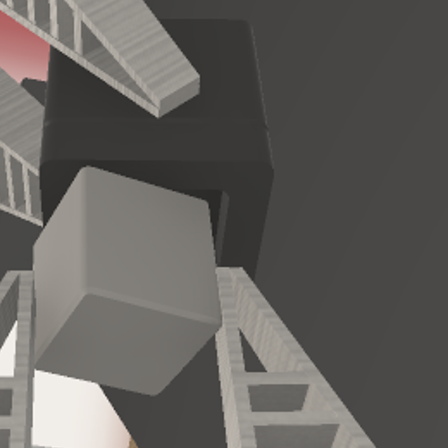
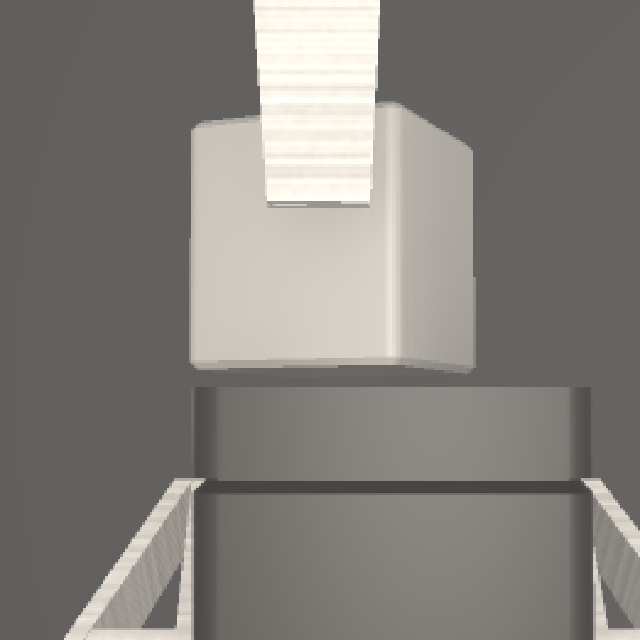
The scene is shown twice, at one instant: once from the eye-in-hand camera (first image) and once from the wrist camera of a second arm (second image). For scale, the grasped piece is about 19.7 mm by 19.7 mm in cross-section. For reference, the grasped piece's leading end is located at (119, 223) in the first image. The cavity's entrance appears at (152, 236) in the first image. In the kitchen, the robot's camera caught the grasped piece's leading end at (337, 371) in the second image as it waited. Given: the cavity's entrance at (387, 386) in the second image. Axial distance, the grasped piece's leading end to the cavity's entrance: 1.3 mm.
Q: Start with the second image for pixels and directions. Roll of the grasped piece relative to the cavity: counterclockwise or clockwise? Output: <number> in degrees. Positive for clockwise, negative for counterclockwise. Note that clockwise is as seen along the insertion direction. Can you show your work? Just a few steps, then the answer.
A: Across its leading end, its midline runs from (245, 373) to (434, 369)
Matched to the cavity, that would run from (233, 371) to (441, 371)
So it's rolled about 24° clockwise
Answer: +24

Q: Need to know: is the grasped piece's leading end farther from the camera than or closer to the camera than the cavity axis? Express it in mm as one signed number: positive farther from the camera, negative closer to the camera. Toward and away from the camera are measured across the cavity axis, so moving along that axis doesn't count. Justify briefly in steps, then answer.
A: The second image: leading end at (337, 371), cavity at (387, 386)
The first image: leading end at (119, 223), cavity at (152, 236)
Let g be the gap along the axis, d the offset away from the second image's camera, and s the offset to the right in the second image
s ≈ -4.6 mm
In the second image it looks 1.3 mm out along the axis: 1.0 g = 1.3
In the first image it looks -4.8 mm across the axis (right is positive): 1.0 d - 0.06 s = -4.8
Solving: g = 1.3 mm, d = -5.1 mm
Answer: -5.1

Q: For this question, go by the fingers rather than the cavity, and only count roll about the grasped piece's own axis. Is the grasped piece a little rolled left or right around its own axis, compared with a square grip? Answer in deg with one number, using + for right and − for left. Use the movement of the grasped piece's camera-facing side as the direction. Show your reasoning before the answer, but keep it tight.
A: Across its leading end, its midline runs from (245, 373) to (434, 369)
Square in the fingers, that would run from (233, 371) to (441, 371)
So it's rolled about 24° left
Answer: -24

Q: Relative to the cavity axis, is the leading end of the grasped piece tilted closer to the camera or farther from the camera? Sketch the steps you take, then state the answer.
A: Leading end at (337, 371)
10 mm back along its center line: (337, 259)
If it were straight, that would be at (337, 259)
The difference has a component of 0.4 px farther from the camera
At about 1.11 px/mm, that's 0.4 / 1.11 = 0.4 mm
Its tail end leans asin(0.4 / 10) = 2° that way, so its leading end points closer to the camera
Answer: closer

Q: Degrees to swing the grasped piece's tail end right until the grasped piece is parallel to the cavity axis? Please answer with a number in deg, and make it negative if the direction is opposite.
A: 0

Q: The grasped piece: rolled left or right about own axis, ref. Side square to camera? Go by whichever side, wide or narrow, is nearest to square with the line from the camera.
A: left

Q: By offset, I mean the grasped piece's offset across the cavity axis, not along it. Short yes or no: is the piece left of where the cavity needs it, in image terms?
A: Yes
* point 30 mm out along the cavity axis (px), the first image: (157, 417)
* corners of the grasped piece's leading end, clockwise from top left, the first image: (85, 165), (205, 200), (148, 274), (36, 244)
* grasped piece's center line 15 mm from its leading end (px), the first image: (122, 308)
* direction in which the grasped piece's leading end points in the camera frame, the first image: [-0.01, -0.73, 0.69]
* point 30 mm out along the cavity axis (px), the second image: (387, 65)
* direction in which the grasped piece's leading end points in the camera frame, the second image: [0.00, 1.00, -0.07]
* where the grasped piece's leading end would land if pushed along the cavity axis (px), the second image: (337, 386)
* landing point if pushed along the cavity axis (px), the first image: (119, 216)
